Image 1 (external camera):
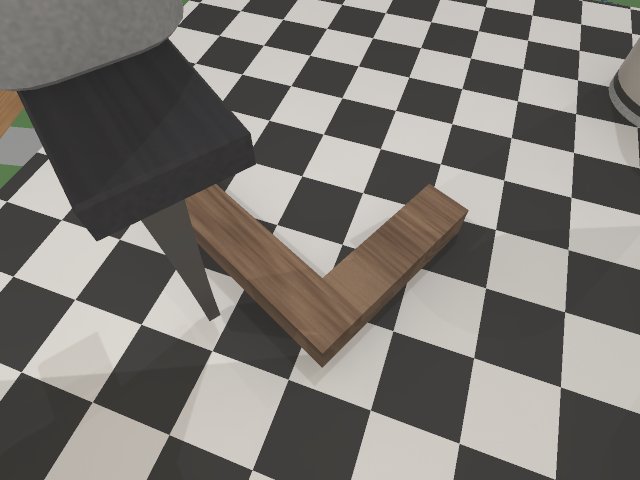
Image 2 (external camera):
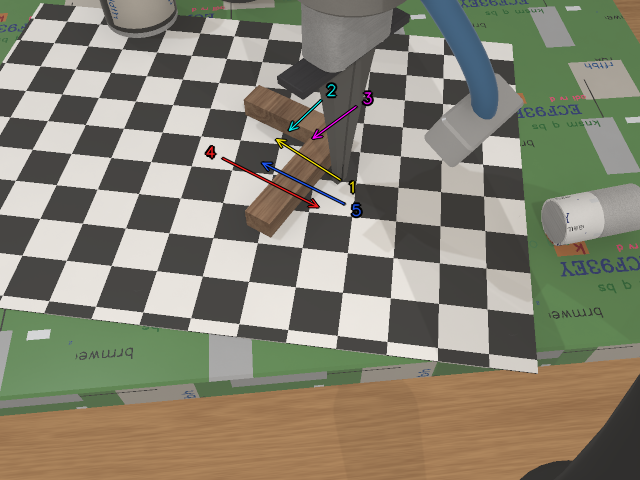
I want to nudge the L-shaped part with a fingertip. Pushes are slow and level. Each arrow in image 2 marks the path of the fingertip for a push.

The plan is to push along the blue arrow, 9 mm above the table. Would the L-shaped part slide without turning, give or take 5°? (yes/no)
no
